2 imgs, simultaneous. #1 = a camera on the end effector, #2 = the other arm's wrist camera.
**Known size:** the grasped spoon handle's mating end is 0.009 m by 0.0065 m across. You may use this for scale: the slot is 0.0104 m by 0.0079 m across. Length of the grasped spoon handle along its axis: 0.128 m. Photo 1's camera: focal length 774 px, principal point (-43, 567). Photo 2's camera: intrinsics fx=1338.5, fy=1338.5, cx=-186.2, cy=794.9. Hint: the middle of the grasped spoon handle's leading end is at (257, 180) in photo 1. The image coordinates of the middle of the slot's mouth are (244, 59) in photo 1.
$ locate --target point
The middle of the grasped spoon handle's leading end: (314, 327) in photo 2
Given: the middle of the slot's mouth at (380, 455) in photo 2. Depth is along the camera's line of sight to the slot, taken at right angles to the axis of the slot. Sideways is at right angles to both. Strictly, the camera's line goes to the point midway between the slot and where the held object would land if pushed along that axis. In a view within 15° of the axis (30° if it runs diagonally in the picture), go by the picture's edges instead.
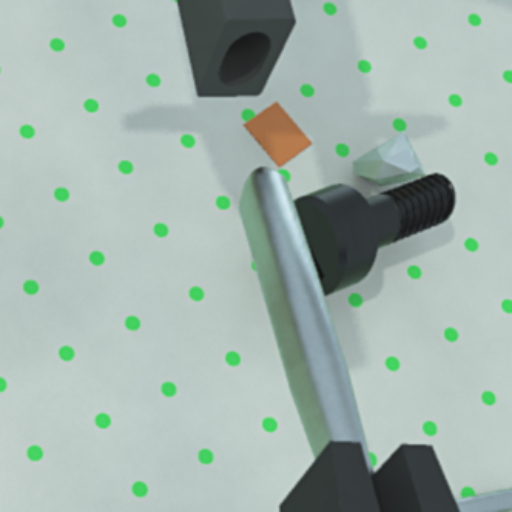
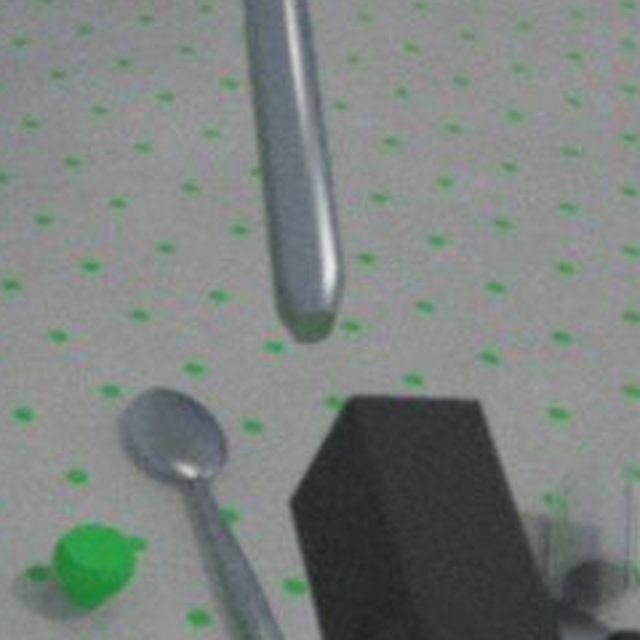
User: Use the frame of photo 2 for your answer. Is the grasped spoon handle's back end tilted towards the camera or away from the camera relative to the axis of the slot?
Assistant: Towards
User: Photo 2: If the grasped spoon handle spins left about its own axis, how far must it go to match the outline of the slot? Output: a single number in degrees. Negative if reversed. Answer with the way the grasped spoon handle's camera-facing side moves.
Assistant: -11.3
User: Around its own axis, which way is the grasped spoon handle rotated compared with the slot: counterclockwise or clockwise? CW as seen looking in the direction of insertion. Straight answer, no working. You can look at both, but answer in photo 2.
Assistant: Clockwise
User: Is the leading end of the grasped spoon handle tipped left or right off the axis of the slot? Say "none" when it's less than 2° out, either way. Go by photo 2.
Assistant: Left
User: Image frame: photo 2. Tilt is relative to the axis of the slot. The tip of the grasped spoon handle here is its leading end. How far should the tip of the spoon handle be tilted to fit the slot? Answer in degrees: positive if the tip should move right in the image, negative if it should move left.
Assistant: +6.3°
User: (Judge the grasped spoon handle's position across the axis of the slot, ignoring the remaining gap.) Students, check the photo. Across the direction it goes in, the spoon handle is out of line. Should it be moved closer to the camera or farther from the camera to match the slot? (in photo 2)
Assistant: Closer
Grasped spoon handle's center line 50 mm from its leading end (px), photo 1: (329, 416)
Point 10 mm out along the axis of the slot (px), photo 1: (254, 104)
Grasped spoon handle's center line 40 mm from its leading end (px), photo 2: (278, 43)
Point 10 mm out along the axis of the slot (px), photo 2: (357, 377)
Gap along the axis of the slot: 21.8 mm
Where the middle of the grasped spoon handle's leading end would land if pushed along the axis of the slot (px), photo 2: (358, 488)
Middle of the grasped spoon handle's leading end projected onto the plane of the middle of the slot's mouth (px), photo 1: (234, 82)
